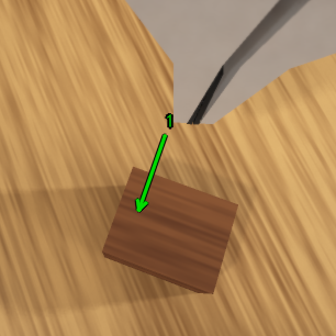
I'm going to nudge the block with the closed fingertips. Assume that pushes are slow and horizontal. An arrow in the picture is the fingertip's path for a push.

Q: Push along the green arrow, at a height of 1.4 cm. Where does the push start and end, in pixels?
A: From [164, 135] to [138, 209]

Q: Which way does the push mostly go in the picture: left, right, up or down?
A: down

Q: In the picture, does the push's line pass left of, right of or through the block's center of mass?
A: Left of it

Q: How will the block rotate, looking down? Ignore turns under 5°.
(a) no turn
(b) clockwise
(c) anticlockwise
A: c
